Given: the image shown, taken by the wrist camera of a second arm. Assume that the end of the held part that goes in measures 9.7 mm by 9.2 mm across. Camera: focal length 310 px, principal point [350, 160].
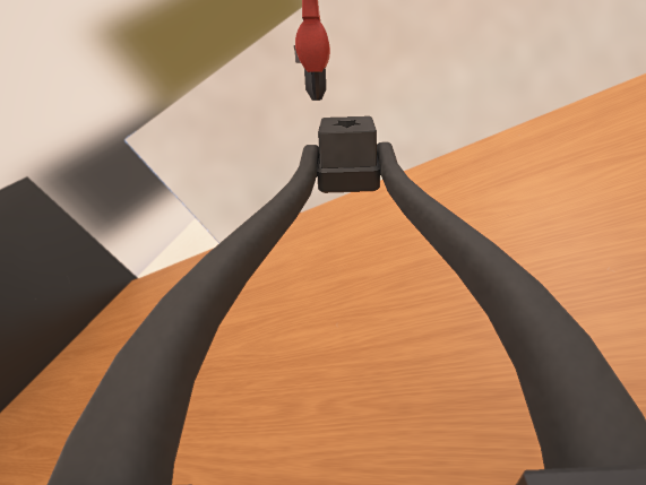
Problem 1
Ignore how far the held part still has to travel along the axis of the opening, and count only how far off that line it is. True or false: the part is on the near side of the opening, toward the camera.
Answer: False
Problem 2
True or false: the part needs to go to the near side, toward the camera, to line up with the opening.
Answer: True
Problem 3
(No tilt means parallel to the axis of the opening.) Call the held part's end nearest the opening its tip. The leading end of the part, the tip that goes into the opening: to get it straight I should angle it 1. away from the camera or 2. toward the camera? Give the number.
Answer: 1
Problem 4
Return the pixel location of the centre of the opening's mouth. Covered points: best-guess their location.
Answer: [346, 123]
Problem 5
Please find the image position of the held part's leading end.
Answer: [317, 100]
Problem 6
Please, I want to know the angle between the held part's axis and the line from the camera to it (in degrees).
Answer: 88°
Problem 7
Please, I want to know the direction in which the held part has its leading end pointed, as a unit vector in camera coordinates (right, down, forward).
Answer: [0.04, 0.97, 0.22]
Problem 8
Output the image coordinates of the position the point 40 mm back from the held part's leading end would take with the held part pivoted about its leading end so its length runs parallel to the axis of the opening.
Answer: [310, 5]
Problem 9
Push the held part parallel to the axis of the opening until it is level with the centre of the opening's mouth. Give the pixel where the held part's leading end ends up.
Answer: [317, 107]
